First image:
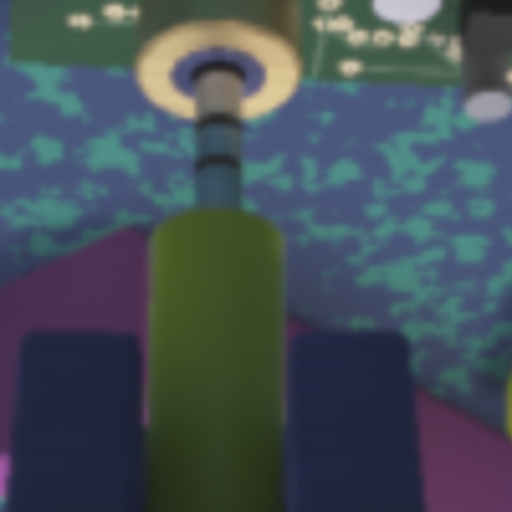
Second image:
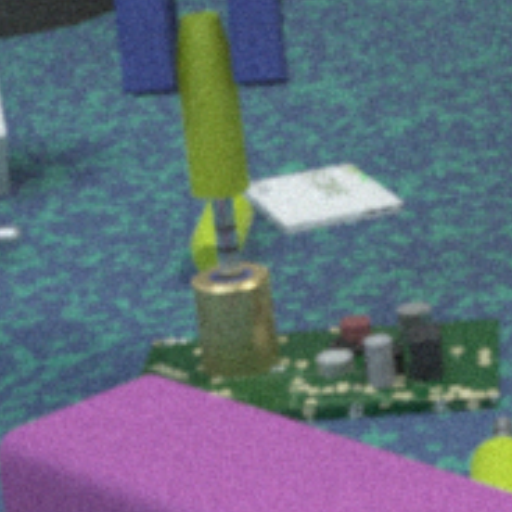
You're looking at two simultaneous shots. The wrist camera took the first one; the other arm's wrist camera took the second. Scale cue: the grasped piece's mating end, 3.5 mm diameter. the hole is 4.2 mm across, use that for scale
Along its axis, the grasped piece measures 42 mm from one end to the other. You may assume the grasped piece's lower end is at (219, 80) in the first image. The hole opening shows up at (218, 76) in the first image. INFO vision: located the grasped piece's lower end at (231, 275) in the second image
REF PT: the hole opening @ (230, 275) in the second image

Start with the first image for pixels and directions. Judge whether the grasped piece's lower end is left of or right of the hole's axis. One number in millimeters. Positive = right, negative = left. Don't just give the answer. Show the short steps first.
Tip at (219, 80), hole at (218, 76)
Gap along the axis ≈ 0.2 mm
Pushed straight in, it lands at (219, 78)
Its miss has a component of 0.9 px right
Scale that way ≈ 13.59 px/mm
Offset = 0.9 / 13.59 = 0.1 mm
=> 0.1
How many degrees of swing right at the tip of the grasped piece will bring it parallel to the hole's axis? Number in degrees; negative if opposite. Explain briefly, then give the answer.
Tip at (219, 80)
30 mm back along its center line: (215, 448)
If it were straight, that would be at (218, 448)
The difference has a component of 2.5 px left
At about 15.3 px/mm, that's 2.5 / 15.3 = 0.2 mm
Its rear end leans asin(0.2 / 30) = 0° that way
=> 0
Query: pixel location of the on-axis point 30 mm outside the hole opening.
(217, 444)
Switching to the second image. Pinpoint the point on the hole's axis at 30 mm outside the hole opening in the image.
(209, 91)
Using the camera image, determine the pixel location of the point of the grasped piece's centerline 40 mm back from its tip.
(201, 28)
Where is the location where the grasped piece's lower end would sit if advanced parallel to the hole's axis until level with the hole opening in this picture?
(231, 275)
